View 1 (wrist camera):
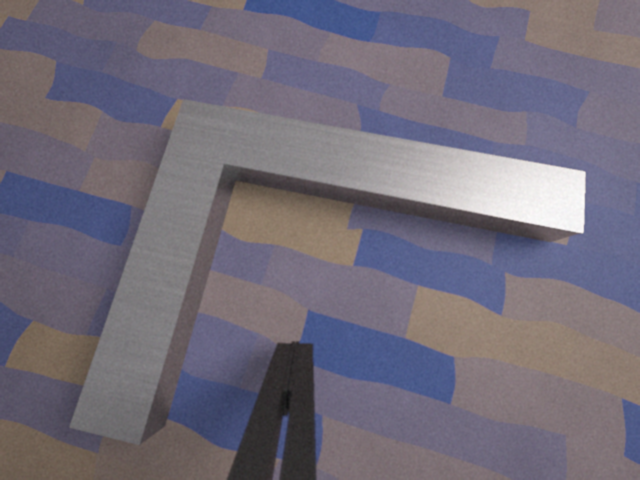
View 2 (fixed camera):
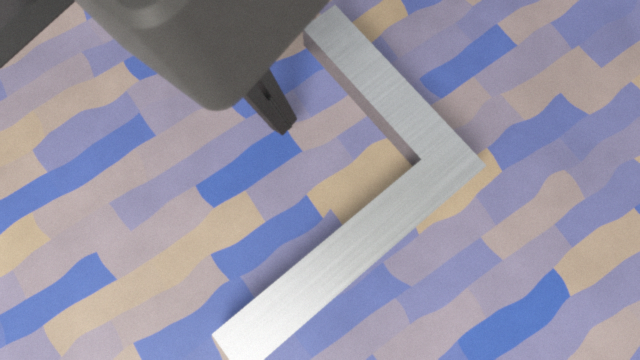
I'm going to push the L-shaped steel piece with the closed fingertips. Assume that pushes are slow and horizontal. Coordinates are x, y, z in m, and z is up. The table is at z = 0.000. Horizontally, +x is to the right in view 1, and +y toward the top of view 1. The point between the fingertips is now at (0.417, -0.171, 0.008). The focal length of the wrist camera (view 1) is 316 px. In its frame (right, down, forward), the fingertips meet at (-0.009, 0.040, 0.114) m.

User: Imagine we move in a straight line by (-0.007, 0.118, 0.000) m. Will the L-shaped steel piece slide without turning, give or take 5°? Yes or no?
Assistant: Yes

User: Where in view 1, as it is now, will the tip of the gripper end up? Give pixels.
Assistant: (284, 71)

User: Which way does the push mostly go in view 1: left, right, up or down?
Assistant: up
